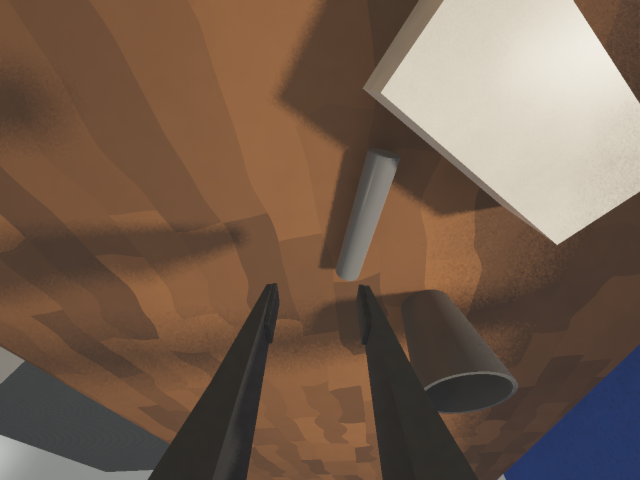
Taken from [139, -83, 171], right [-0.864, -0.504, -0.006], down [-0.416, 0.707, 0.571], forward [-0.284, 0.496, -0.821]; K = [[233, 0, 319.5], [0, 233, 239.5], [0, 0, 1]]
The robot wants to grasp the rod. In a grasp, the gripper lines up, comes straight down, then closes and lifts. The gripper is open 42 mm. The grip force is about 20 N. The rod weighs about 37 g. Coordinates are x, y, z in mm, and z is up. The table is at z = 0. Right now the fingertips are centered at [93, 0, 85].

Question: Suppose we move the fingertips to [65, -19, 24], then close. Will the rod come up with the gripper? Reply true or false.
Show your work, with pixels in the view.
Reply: Open fingertips: [335, 229] and [392, 230]
Their height above the table: 24 mm
Way in: clear.
Between the pads: nothing. They close 2 mm short of it.
Answer: false

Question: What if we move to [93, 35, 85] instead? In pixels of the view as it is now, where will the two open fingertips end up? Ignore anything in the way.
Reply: [254, 326] and [323, 327]

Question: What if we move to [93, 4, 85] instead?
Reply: [275, 298] and [352, 299]

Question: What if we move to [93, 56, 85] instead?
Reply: [243, 344] and [307, 344]

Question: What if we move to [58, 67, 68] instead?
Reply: [286, 342] and [340, 343]
